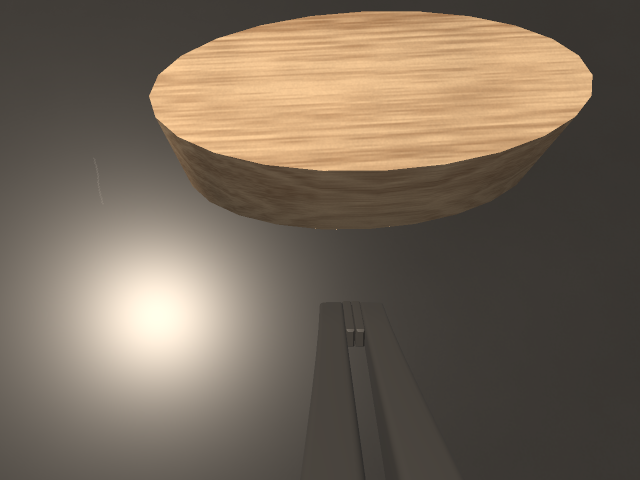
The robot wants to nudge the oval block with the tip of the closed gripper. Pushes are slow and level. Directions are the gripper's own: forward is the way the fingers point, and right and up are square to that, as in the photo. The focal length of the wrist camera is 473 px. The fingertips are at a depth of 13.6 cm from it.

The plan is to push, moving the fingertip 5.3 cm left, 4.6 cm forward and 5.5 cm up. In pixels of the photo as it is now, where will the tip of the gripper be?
(188, 99)

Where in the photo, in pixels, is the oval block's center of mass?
(366, 127)

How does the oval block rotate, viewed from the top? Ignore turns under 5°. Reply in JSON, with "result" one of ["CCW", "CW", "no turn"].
{"result": "CW"}

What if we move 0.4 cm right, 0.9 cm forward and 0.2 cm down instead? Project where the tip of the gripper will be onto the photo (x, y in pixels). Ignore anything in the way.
(360, 300)

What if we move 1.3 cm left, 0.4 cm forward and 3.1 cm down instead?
(306, 390)

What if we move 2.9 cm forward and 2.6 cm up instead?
(346, 195)

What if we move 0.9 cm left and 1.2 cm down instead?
(318, 344)

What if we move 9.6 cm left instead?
(14, 308)
